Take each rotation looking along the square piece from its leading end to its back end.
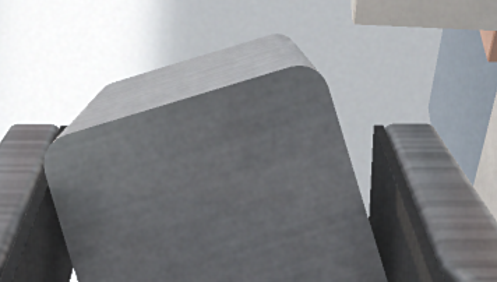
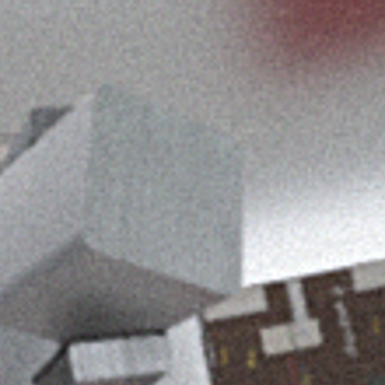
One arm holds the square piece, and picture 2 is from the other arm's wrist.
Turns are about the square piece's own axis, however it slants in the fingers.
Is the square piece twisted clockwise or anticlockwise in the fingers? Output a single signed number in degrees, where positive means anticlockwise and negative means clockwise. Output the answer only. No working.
-17
